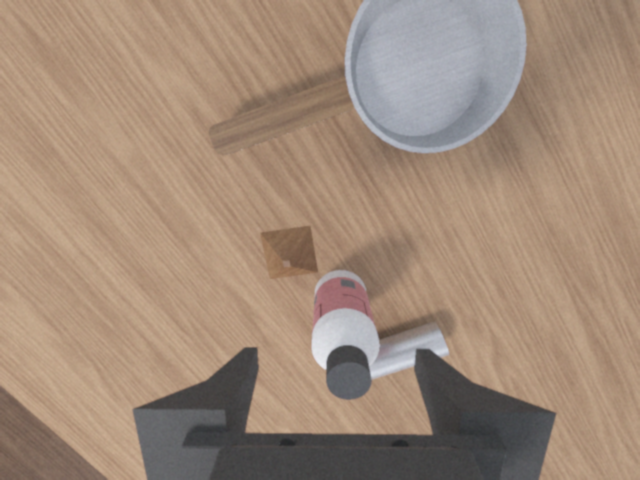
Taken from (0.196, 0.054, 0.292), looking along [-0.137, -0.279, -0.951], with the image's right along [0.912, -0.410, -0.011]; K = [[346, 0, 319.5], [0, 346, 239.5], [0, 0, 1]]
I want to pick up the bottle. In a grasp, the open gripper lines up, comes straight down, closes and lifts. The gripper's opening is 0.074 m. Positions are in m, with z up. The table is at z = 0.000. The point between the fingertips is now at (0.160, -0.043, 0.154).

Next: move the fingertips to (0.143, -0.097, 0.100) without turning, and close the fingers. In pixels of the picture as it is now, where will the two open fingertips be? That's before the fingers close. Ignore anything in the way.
(288, 377) and (398, 378)

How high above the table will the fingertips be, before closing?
0.100 m

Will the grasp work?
Yes.

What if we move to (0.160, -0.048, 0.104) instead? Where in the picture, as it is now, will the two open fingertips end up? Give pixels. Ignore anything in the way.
(277, 312) and (397, 313)

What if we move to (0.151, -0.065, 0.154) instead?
(263, 397) and (413, 398)
